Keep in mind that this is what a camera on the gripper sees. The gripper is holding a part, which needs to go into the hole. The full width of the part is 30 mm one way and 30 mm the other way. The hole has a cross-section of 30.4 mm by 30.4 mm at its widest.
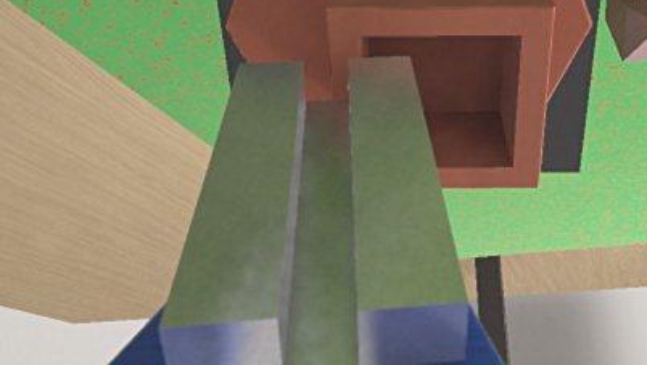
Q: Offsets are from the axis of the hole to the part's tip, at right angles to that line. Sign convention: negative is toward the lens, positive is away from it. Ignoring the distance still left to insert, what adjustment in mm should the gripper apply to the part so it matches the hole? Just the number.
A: -3.2
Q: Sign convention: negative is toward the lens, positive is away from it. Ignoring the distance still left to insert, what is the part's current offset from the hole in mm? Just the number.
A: 3.2
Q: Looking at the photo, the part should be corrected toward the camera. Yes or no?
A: Yes
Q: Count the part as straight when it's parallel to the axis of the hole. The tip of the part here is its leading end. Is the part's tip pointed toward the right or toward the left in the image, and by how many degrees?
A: Toward the left, 6.9°
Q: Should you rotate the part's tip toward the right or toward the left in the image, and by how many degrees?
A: Toward the right, 6.9°
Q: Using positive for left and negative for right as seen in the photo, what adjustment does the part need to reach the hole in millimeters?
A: -20.6 mm
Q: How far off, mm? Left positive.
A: 20.6 mm
